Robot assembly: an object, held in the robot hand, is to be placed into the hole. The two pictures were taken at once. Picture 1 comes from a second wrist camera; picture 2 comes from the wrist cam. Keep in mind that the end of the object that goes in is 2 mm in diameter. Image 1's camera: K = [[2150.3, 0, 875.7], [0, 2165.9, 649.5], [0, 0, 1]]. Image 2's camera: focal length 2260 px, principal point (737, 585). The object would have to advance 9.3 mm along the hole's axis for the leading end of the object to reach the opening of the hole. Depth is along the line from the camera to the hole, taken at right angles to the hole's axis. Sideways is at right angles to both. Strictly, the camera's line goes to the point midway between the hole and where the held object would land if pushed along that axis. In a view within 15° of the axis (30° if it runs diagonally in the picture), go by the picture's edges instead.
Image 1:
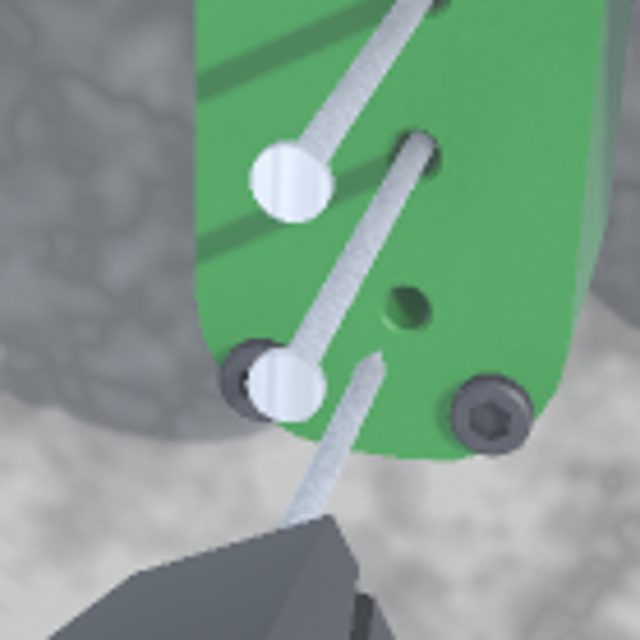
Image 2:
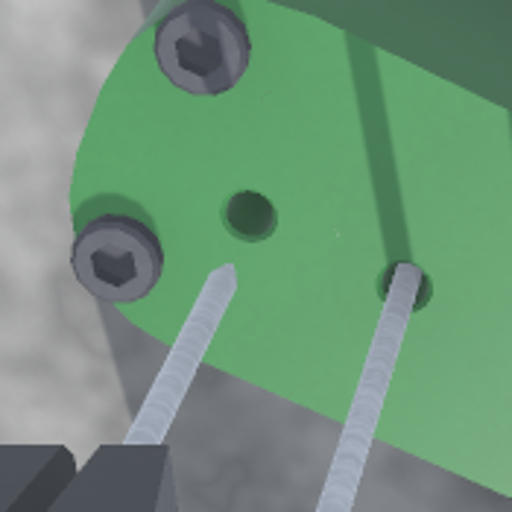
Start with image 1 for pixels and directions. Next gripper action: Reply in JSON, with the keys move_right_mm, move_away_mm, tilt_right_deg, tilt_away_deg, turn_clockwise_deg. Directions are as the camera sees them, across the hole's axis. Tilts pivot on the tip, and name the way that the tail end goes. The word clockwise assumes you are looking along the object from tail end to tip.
{"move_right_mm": 0.4, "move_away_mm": 0.3, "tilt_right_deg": 0, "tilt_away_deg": 0, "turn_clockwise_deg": 0}
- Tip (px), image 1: (379, 352)
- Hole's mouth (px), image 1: (405, 310)
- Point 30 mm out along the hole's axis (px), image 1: (321, 486)
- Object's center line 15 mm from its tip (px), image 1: (336, 442)
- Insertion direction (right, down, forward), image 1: [0.00, -0.52, 0.85]
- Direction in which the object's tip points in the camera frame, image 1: [0.00, -0.52, 0.85]
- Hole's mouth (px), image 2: (249, 215)
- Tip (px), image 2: (231, 264)
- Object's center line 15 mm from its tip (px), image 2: (185, 356)
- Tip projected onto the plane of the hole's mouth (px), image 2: (255, 214)
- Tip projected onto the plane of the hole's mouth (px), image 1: (402, 304)
